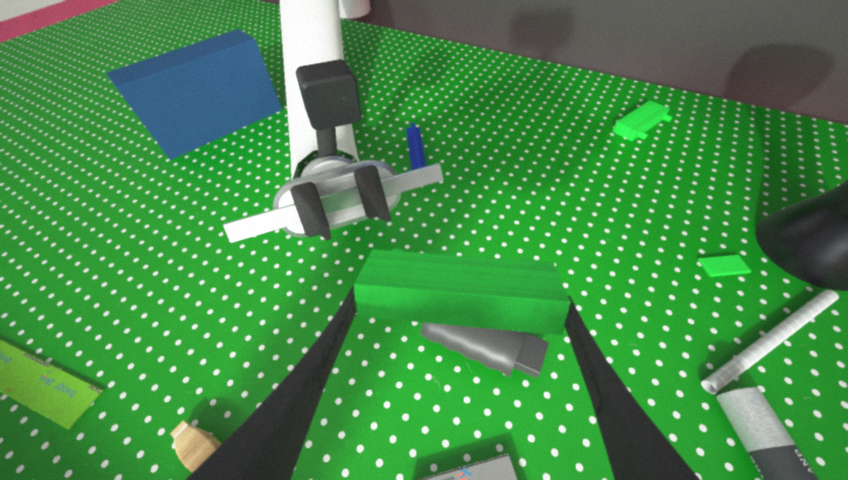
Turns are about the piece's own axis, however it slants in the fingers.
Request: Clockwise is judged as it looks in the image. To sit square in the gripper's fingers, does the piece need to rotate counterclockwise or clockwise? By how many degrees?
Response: counterclockwise, 1°
